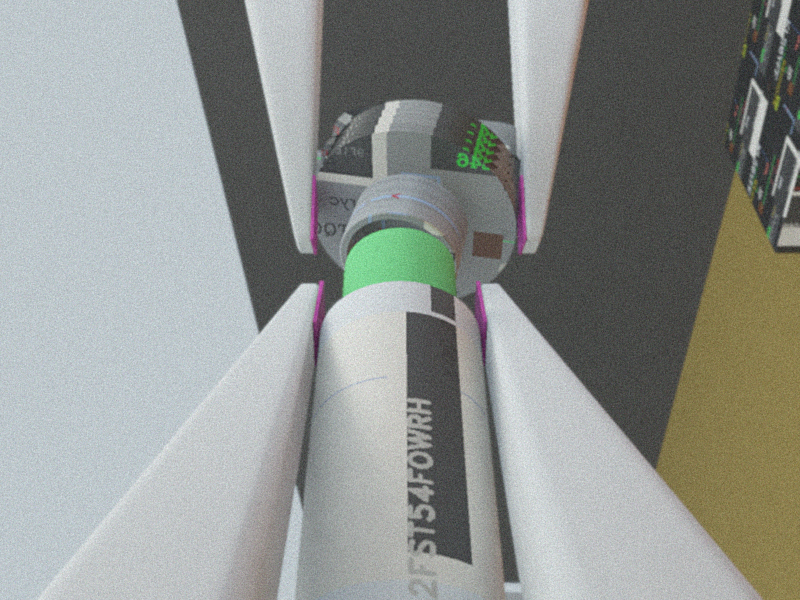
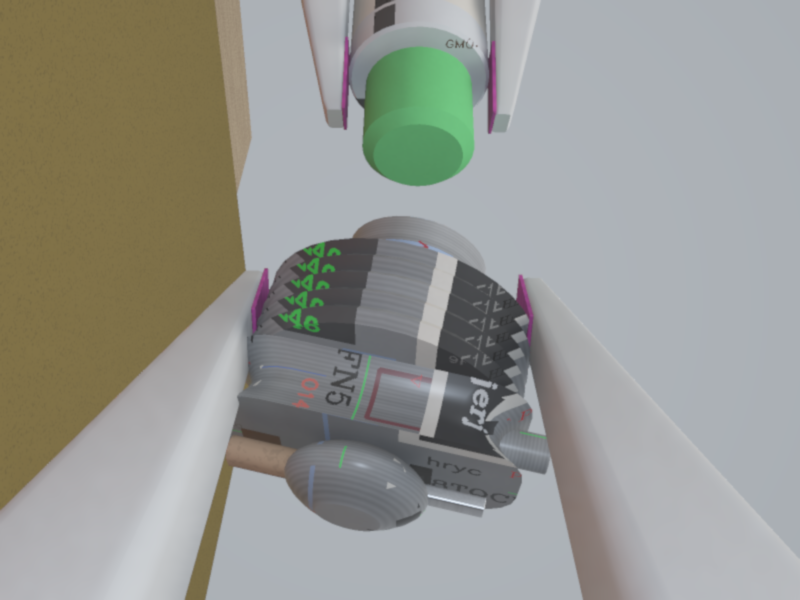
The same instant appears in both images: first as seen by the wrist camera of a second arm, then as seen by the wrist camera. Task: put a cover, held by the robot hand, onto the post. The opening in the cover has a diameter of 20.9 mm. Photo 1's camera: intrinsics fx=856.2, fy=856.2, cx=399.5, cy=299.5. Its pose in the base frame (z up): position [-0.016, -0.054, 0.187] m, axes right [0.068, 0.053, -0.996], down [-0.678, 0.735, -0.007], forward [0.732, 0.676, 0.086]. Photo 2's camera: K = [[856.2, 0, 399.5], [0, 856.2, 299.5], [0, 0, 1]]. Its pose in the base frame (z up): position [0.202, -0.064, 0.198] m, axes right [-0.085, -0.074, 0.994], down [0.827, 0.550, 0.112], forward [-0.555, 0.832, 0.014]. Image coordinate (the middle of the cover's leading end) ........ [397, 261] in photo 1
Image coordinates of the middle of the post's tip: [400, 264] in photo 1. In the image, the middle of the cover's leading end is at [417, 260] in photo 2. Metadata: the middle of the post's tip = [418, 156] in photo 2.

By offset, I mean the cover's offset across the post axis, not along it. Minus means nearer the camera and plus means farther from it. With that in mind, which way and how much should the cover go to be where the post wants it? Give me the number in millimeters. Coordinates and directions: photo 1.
-11.1 mm

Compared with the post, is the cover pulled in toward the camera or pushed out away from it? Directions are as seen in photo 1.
Pushed out

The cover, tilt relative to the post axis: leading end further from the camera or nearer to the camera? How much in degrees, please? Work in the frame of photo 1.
nearer, 0.3 deg

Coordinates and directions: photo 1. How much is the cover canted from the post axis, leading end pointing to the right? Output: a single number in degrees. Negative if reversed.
-12.1

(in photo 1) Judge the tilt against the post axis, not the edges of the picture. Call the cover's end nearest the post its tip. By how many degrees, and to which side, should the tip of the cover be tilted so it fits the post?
12.1° to the right
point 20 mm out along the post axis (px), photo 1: [400, 197]
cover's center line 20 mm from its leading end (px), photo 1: [417, 203]
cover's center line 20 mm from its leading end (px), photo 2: [390, 358]
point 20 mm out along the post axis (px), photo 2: [417, 250]
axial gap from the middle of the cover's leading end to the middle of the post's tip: 13.8 mm
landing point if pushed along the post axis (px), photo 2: [417, 198]
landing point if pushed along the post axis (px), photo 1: [397, 309]
